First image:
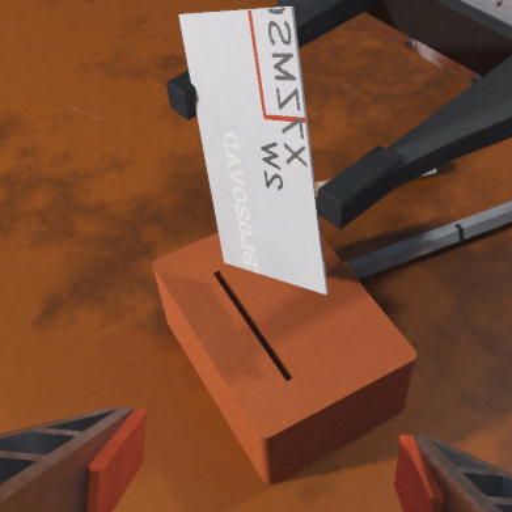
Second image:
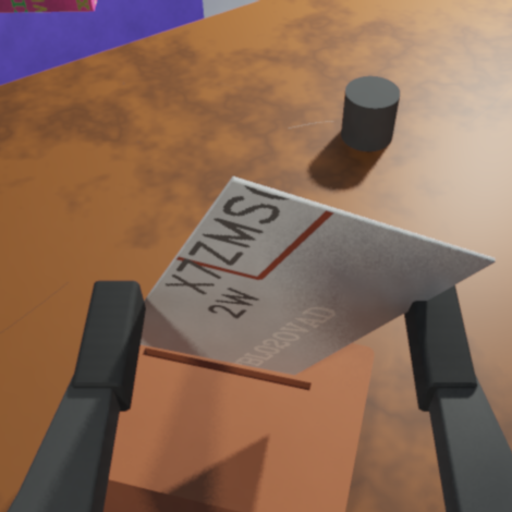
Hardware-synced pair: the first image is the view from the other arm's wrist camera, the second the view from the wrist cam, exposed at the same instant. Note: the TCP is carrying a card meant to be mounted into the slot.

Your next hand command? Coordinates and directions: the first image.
Tilt the card's top 4° to the right and 29° toward the viewer, pivoting on its tip. Roll it 14° clockwise, as seen from its top. Shift the card 8.8 mm to the left and 3.9 mm toward the viewer. Then guide it straight in.
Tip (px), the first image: [272, 277]
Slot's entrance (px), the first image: [251, 322]
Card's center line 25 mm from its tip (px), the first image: [261, 208]
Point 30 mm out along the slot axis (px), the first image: [245, 270]
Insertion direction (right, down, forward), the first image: [-0.01, 0.59, 0.81]
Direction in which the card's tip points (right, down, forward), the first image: [0.12, 0.90, 0.43]
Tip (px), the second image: [210, 357]
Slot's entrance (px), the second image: [225, 368]
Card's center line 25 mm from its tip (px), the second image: [243, 330]
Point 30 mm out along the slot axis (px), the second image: [219, 311]
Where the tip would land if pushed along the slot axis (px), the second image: [215, 393]
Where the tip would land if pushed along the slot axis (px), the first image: [274, 312]
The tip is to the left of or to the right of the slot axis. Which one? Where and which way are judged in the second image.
Left
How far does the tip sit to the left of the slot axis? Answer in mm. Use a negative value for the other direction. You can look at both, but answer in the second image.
4.0
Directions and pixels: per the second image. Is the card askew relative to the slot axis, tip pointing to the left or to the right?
Left
